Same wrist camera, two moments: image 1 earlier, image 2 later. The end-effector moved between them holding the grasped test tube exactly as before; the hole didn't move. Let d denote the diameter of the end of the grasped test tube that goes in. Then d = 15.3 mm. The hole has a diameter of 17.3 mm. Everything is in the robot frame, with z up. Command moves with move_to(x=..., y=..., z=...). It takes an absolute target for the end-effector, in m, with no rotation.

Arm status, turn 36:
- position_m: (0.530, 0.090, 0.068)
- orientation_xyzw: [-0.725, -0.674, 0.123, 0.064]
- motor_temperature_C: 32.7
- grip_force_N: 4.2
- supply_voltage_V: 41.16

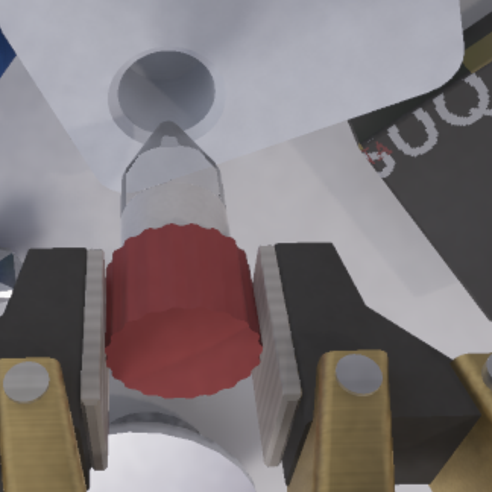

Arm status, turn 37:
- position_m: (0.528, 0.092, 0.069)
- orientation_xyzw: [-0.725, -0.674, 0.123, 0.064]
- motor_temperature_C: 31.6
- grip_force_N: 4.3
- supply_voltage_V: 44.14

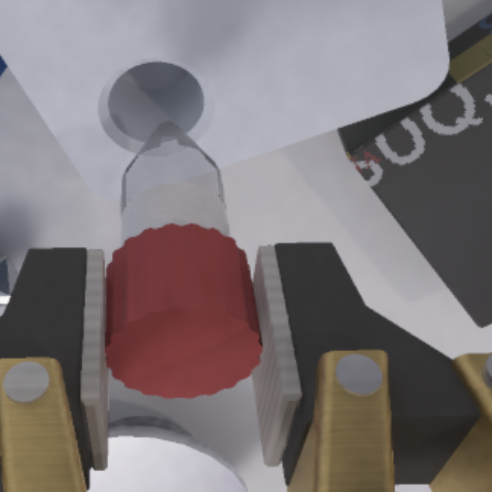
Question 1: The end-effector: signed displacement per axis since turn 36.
(-0.002, 0.002, 0.001)

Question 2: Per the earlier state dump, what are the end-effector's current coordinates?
(0.528, 0.092, 0.069)
